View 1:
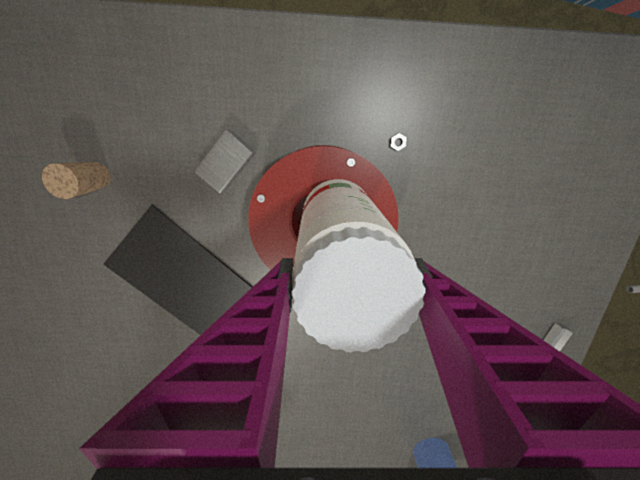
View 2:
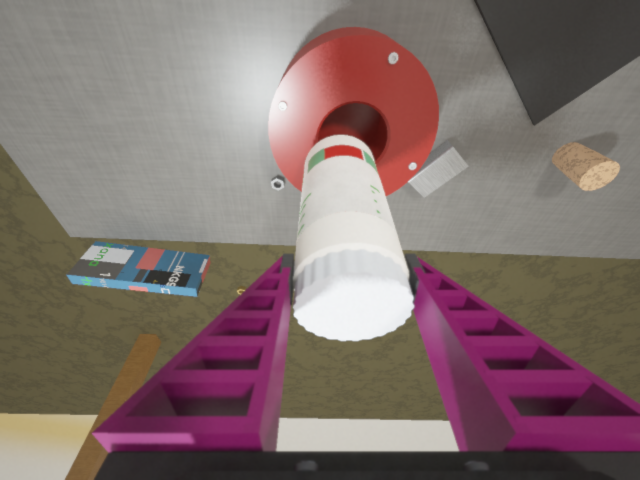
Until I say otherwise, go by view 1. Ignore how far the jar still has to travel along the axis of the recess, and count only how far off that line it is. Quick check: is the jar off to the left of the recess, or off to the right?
It's off to the right.
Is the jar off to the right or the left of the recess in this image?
The right
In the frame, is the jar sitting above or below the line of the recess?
Above
